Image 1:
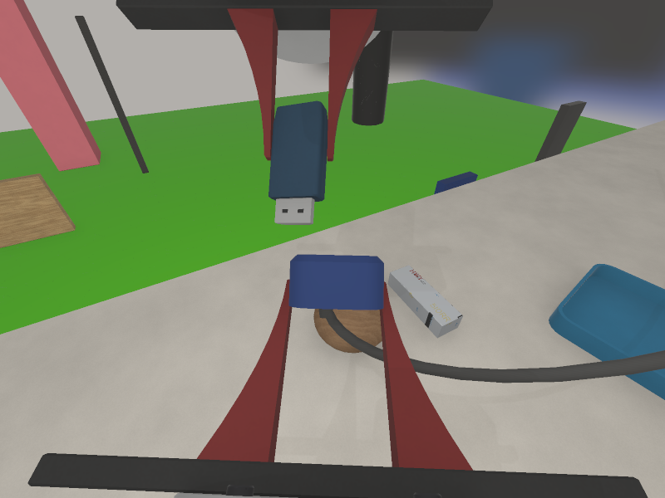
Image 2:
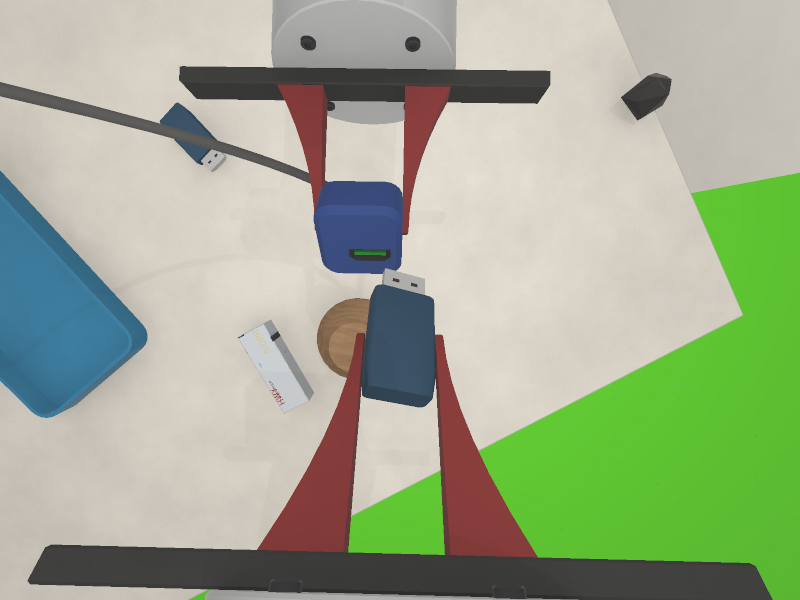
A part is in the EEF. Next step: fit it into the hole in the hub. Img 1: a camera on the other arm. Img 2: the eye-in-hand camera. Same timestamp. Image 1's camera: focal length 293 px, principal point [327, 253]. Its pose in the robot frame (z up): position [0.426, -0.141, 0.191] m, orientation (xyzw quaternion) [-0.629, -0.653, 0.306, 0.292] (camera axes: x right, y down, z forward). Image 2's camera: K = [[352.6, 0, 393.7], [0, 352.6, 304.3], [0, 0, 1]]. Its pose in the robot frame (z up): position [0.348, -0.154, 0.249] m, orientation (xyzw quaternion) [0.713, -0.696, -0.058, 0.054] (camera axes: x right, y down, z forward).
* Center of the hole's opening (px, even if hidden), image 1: [327, 256]
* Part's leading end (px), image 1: [294, 223]
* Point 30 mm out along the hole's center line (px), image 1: [329, 174]
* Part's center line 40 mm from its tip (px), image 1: [301, 116]
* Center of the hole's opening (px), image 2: [370, 255]
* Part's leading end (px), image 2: [403, 277]
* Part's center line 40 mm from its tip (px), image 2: [397, 388]
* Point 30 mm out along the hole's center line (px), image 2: [363, 323]
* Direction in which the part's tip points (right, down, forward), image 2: [0.05, -0.79, 0.62]
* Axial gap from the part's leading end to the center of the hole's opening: 11 mm
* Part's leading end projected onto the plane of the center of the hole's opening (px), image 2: [403, 254]
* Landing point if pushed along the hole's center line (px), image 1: [293, 255]
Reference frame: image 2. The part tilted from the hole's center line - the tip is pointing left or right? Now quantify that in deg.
Right, 2°
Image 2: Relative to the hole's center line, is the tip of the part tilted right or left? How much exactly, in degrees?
Right, 2°
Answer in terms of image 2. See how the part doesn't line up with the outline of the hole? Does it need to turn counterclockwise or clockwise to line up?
counterclockwise
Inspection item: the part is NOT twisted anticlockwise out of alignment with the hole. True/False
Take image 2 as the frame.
True
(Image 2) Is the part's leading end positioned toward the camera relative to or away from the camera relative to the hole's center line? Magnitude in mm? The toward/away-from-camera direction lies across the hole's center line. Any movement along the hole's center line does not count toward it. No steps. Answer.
Toward, 1 mm
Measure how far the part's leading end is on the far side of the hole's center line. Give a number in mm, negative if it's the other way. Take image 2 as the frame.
-1
